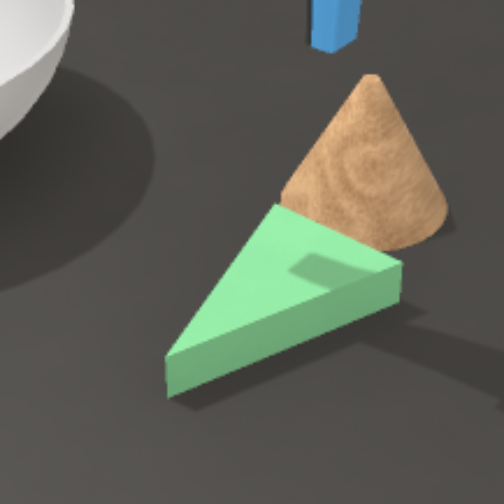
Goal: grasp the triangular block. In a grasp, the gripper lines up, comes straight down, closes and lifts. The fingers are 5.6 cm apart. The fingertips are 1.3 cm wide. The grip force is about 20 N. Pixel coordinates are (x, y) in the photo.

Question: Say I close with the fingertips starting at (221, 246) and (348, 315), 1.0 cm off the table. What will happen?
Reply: It's held firmly, and lifts cleanly.
